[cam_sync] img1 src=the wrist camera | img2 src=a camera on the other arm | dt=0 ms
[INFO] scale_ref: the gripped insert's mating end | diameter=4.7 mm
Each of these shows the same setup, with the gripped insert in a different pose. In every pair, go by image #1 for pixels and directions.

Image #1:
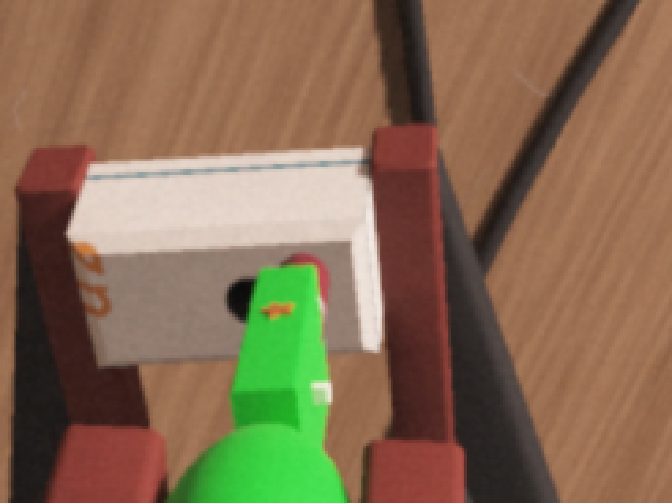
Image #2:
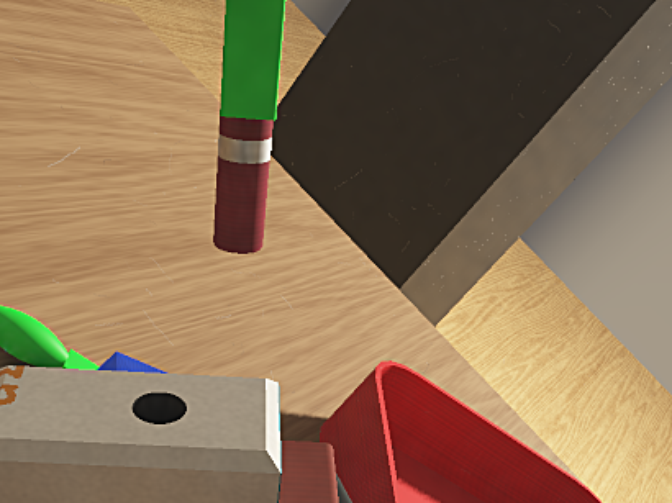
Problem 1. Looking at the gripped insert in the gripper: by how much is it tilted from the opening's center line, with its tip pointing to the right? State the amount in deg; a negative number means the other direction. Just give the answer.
1.1

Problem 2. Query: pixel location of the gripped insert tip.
(303, 278)

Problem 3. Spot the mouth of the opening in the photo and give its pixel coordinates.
(252, 301)

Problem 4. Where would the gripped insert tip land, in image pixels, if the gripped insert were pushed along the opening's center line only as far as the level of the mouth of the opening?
(311, 210)

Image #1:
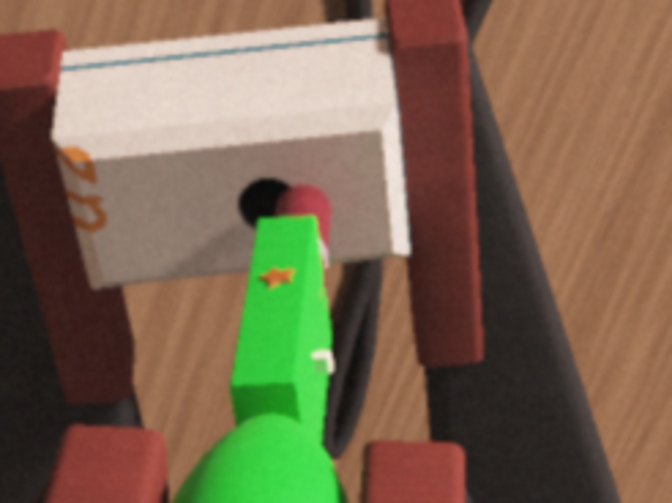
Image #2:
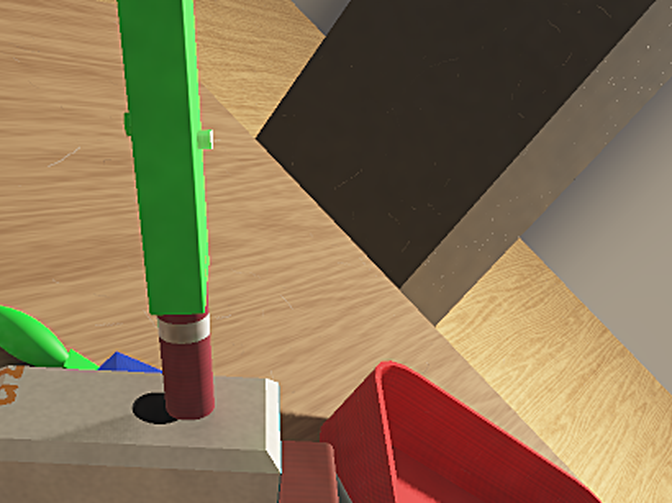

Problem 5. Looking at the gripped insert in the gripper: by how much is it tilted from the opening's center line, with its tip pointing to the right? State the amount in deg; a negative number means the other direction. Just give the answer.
5.4

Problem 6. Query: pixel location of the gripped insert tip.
(304, 208)

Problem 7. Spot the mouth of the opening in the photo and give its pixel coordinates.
(268, 205)

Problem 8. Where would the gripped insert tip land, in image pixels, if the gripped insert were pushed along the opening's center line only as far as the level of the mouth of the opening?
(304, 206)

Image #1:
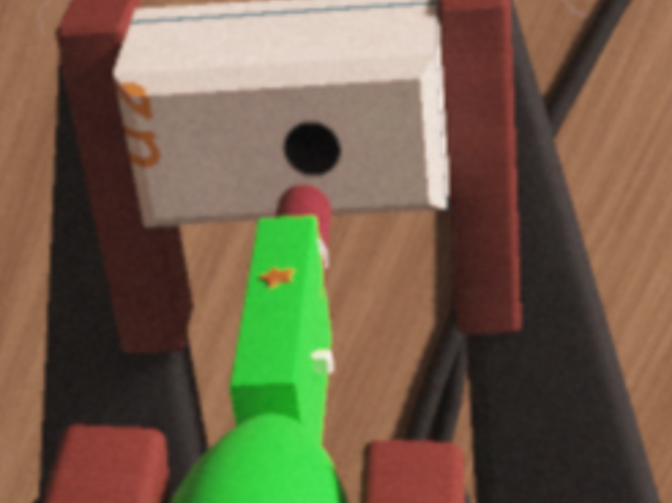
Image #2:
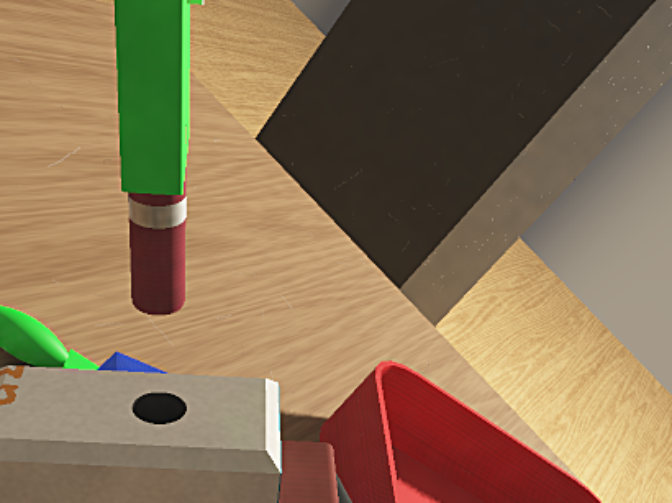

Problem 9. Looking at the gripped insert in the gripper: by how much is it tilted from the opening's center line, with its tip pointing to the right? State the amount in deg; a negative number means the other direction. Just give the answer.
0.0

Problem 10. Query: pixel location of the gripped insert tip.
(304, 208)

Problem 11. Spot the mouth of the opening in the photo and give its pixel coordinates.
(312, 149)

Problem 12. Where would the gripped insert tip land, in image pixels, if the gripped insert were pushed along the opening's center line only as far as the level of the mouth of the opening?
(312, 149)

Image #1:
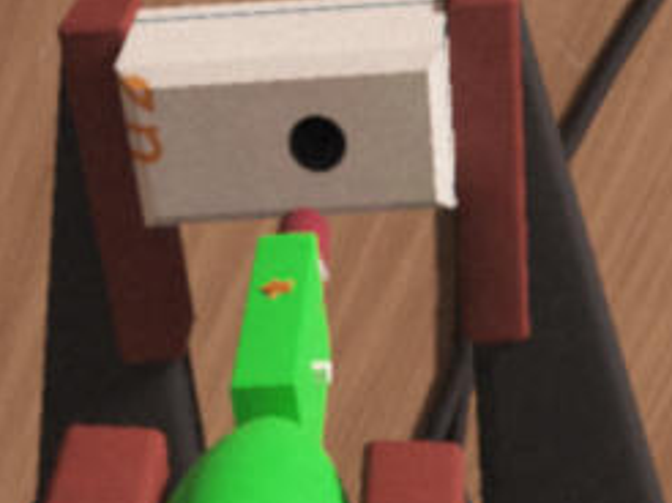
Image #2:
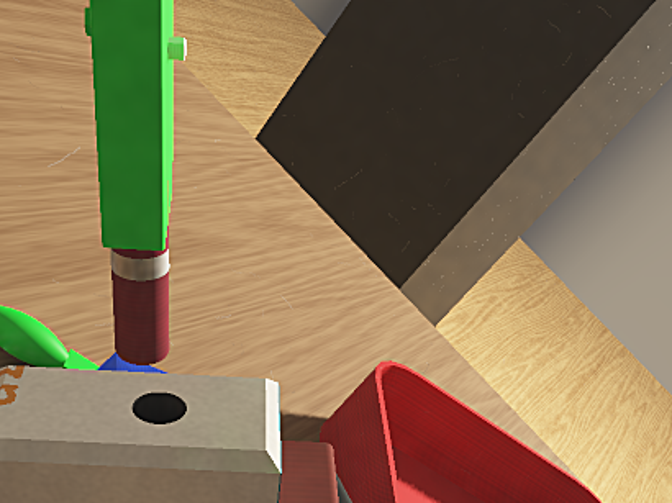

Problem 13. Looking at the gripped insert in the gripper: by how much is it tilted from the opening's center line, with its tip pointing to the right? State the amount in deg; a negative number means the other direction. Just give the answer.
0.0

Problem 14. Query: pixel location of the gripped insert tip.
(303, 232)

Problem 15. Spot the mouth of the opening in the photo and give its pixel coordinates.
(317, 144)

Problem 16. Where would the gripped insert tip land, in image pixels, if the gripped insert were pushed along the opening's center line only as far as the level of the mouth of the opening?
(310, 189)

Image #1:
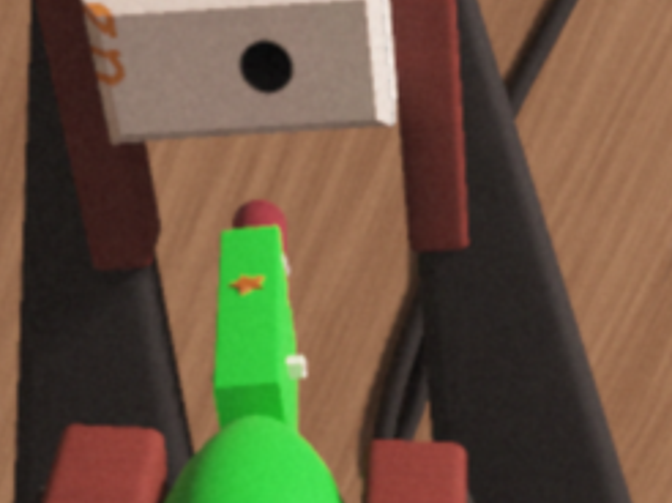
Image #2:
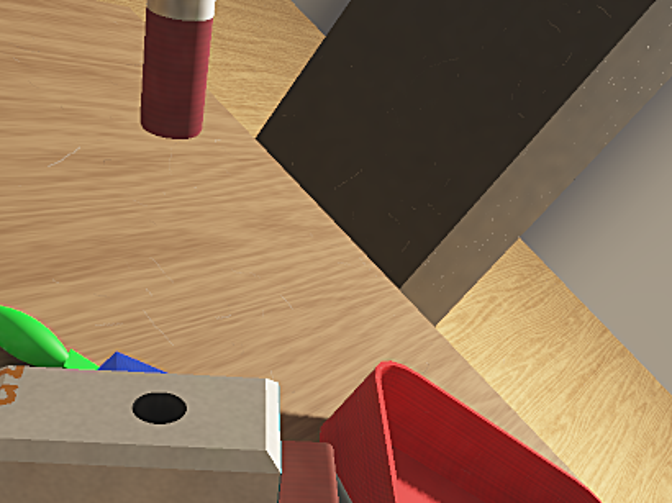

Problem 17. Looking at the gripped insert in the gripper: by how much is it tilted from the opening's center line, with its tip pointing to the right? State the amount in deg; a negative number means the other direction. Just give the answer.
-4.0

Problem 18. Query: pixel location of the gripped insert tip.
(259, 224)

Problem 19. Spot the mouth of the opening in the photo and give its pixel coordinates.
(266, 67)

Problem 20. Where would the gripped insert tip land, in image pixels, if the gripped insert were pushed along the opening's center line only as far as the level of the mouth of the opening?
(282, 89)

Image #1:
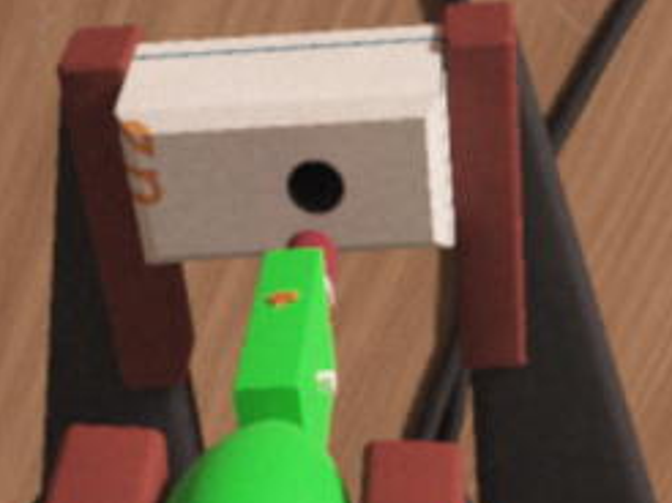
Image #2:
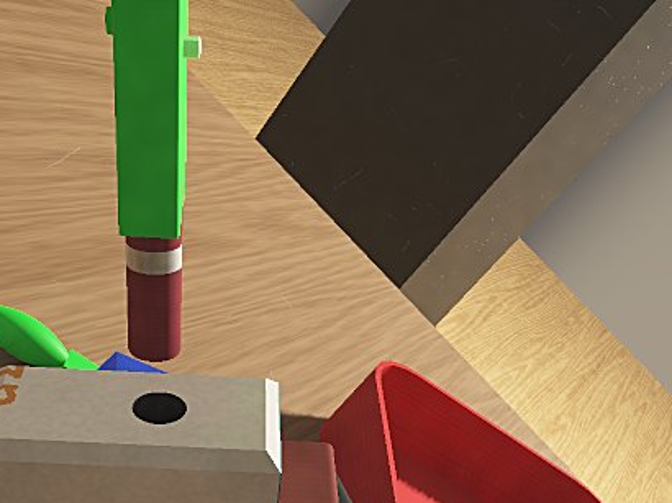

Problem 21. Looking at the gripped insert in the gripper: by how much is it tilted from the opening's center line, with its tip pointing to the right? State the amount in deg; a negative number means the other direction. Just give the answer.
1.3

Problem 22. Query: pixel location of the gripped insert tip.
(311, 254)

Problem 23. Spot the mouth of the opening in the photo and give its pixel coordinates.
(315, 187)

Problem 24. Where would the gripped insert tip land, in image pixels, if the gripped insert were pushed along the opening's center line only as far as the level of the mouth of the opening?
(316, 211)
